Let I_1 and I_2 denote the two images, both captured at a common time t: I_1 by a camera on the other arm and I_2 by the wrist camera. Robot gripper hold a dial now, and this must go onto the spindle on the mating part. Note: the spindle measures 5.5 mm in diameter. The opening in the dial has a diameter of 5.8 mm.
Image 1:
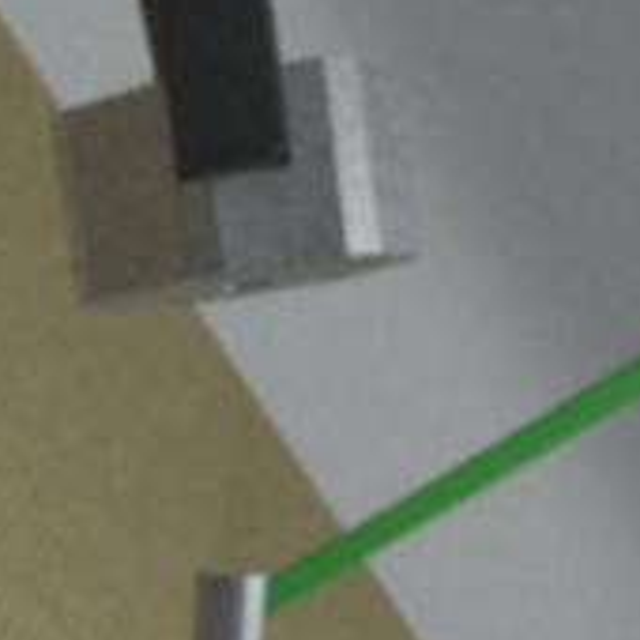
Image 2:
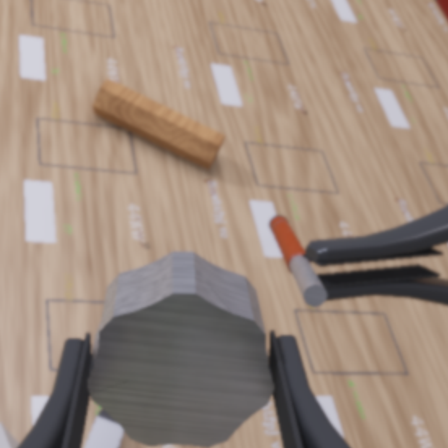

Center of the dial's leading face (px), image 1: [247, 285]
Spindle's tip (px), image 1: [229, 573]
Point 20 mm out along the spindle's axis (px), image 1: [245, 325]
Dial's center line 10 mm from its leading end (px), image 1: [233, 180]
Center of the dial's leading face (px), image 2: [180, 327]
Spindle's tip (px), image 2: [315, 296]
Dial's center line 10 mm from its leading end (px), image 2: [180, 354]
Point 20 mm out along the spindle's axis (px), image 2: [328, 322]
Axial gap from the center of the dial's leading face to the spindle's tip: 2.7 cm
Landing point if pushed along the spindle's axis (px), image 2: [184, 291]
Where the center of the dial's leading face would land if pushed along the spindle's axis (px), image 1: [230, 559]

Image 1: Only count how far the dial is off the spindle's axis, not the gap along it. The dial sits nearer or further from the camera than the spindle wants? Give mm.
Further, 31 mm.

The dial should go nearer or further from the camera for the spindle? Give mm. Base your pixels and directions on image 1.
Nearer, 31 mm.

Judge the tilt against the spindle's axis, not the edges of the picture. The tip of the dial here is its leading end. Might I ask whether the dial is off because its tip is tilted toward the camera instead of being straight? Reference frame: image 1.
No

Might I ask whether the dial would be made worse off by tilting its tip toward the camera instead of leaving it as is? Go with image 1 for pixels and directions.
No

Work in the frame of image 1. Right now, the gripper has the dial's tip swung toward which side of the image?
Right

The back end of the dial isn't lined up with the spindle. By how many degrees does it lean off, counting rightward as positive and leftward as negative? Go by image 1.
-12°

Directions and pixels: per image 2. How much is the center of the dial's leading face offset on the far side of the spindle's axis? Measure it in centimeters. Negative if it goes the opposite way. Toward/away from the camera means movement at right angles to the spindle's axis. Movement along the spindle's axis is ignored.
-0.7

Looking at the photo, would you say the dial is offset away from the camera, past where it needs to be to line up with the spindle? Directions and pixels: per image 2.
No
